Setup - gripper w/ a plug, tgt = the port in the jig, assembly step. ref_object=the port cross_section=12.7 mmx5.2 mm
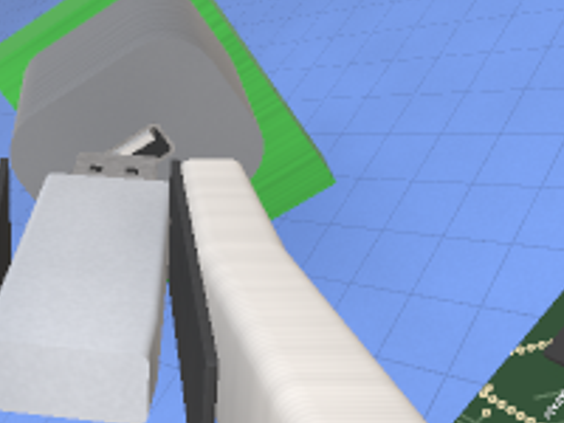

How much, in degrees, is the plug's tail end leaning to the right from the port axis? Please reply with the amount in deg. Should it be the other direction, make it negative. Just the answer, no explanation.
-7.3
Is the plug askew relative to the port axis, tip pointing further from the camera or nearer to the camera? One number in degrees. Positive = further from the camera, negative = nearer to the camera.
3.9
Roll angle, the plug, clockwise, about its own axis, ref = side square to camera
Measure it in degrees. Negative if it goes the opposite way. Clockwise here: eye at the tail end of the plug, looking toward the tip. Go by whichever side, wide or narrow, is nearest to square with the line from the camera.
-11.4
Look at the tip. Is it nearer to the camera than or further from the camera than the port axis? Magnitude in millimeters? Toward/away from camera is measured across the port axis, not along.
2 mm nearer
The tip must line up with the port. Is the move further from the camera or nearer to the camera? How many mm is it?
2 mm further
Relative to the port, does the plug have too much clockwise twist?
Yes.
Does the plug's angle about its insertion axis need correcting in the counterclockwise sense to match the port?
Yes.
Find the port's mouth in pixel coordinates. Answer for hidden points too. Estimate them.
(130, 158)
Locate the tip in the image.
(117, 167)
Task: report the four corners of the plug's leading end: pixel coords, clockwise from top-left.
(79, 150), (157, 156), (156, 183), (78, 177)
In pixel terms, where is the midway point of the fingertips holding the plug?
(89, 214)
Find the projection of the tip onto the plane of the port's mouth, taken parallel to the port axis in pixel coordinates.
(116, 149)
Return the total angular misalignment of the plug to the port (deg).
8.3
